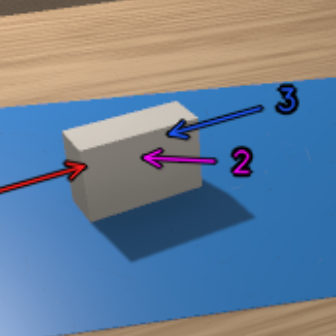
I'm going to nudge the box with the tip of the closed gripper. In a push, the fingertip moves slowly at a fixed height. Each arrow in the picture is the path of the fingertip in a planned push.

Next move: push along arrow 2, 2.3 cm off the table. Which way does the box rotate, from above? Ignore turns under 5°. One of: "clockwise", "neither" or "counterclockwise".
counterclockwise
